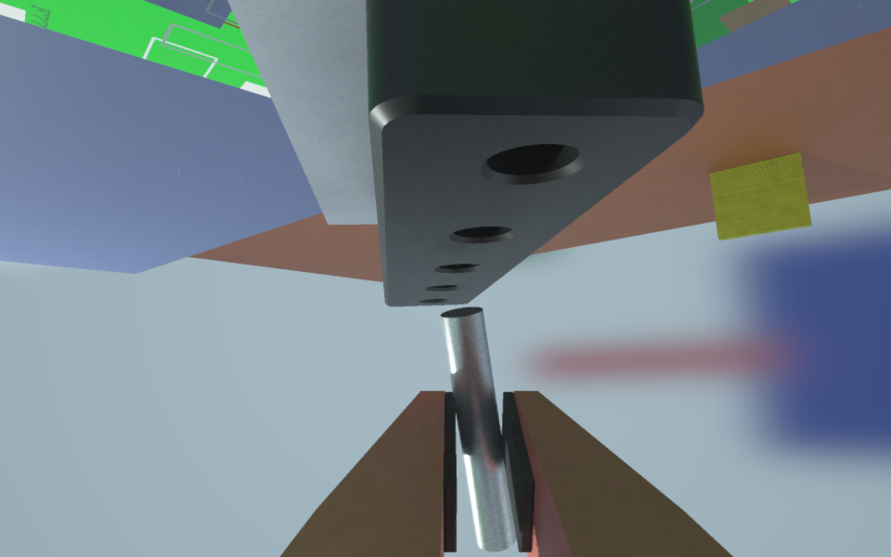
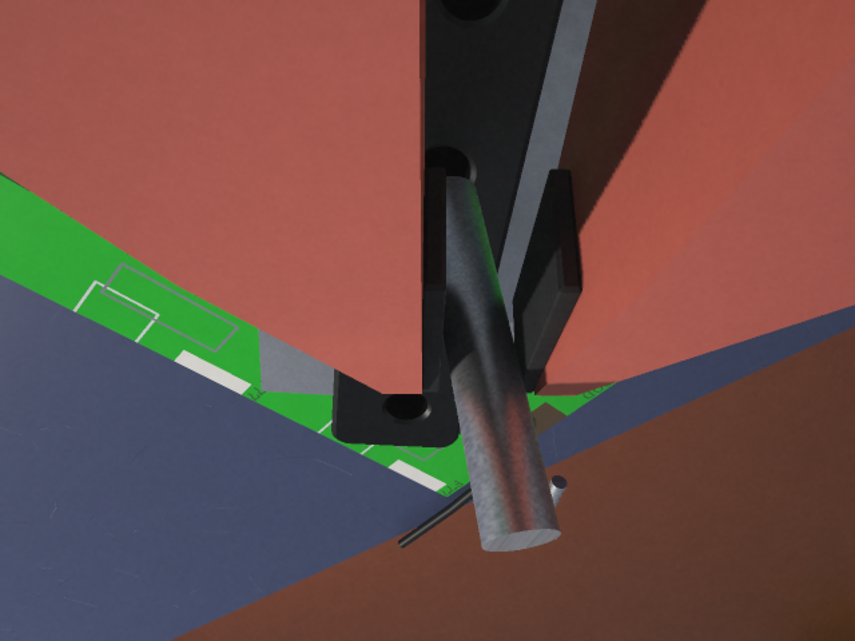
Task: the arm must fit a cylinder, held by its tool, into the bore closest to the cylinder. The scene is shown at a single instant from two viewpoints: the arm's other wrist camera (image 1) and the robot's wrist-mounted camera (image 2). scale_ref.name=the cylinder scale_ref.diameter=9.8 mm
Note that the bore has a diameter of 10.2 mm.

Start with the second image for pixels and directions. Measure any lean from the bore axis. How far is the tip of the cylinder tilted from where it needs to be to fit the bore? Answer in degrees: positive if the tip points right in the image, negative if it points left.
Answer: -4°
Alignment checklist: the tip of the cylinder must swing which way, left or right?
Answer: right
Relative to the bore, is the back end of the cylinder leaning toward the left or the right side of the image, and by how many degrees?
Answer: Toward the right side, 4 degrees
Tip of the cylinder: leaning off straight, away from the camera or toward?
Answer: Toward
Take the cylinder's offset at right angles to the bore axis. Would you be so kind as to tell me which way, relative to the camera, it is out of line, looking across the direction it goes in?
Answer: Toward the camera
